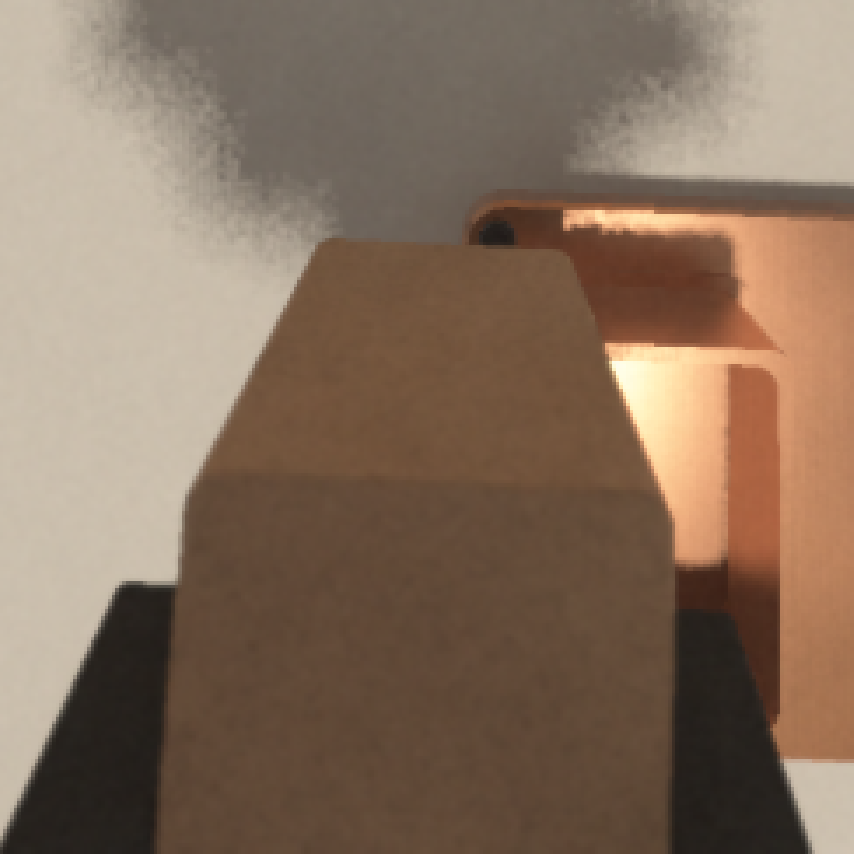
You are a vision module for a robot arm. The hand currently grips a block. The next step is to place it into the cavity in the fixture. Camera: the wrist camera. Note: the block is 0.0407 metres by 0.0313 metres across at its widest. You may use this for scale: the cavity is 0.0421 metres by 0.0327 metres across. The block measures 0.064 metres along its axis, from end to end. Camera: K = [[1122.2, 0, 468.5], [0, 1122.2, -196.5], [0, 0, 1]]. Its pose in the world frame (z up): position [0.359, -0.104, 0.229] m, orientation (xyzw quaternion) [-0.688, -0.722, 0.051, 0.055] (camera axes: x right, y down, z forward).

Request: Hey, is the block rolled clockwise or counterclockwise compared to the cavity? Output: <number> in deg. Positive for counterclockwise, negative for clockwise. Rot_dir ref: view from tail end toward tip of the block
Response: -0.7
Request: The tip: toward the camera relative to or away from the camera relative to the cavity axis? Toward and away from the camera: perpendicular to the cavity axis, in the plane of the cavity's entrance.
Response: Toward
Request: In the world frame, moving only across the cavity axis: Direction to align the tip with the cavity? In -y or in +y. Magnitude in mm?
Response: +y, 26.8 mm
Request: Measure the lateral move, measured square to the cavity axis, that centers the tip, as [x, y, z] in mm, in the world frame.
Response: [15.8, 26.8, 0.0]
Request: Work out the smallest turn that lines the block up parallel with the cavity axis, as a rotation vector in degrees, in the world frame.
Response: [0, 0, 0]
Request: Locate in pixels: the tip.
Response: (434, 425)
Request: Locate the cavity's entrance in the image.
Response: (647, 542)
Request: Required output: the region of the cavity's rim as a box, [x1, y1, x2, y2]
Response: [508, 356, 780, 737]
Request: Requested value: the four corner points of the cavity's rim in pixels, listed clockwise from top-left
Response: (520, 356), (779, 366), (780, 737), (508, 727)
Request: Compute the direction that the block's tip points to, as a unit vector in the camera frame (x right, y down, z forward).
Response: [-0.01, 0.15, 0.99]
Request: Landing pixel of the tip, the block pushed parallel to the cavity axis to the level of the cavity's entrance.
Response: (436, 395)
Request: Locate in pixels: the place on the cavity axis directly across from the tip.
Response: (660, 583)
